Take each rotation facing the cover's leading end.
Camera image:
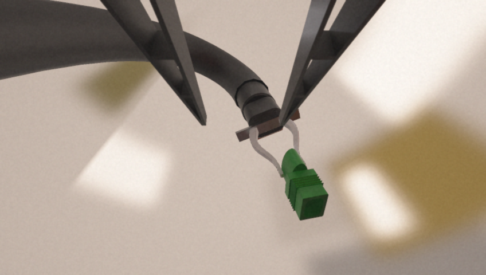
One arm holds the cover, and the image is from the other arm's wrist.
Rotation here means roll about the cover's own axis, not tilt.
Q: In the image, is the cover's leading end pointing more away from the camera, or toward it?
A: Toward

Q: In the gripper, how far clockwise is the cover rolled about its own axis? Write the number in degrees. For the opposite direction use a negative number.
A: +16
